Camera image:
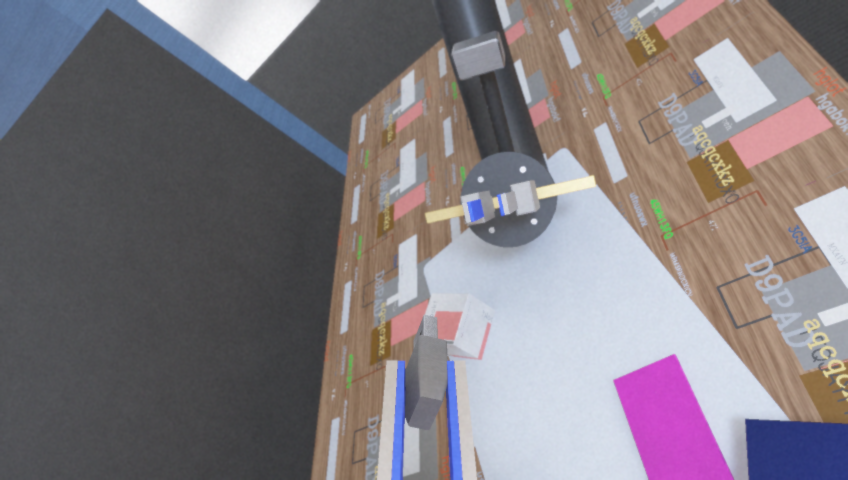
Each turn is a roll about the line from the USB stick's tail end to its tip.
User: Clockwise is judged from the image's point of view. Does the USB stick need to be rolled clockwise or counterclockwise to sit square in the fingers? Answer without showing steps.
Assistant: counterclockwise
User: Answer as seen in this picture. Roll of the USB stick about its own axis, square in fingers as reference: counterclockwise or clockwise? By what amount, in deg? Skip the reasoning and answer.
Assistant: 17 degrees clockwise
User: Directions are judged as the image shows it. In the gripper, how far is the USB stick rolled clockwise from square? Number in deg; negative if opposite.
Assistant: 17
